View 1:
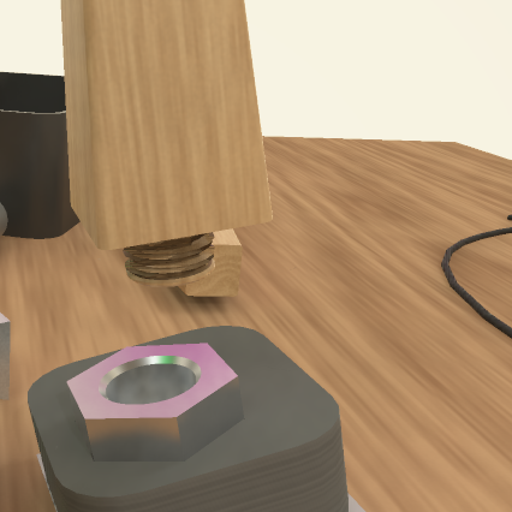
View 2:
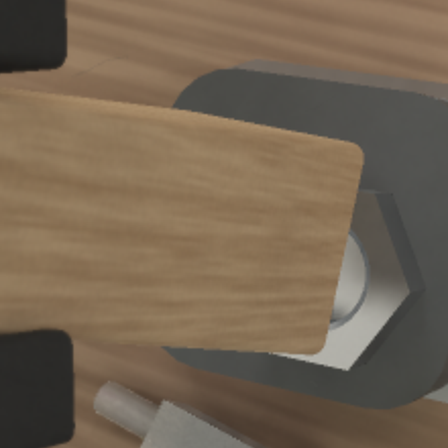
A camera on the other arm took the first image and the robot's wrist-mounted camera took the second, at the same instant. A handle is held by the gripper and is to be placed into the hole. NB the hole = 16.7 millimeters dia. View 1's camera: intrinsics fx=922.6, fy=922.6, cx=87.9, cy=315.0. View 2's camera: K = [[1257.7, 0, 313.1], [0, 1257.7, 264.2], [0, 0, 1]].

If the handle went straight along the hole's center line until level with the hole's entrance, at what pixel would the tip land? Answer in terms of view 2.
[324, 230]
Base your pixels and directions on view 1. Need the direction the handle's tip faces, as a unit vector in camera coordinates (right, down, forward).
[0.12, 0.91, 0.40]
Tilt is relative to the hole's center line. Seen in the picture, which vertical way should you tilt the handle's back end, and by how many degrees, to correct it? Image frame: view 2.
Down, 3°
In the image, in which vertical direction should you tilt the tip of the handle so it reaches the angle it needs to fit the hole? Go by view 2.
Up
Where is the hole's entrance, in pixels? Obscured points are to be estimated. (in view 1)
[149, 378]
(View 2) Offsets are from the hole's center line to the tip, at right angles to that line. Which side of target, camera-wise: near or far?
Near.
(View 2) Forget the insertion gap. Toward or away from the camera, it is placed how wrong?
Too much toward the camera
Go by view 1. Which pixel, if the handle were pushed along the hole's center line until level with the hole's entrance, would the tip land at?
[187, 370]
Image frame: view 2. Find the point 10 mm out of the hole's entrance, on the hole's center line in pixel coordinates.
[288, 277]
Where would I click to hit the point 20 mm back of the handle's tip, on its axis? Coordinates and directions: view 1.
[160, 158]
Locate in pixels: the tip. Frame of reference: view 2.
[274, 233]
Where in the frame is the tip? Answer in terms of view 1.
[170, 270]
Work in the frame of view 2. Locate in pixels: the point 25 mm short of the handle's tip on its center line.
[202, 226]
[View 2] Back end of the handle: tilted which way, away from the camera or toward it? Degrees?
Toward the camera, 3°
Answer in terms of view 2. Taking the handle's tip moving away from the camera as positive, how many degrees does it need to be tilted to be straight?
-3°
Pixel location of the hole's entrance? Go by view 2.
[313, 273]
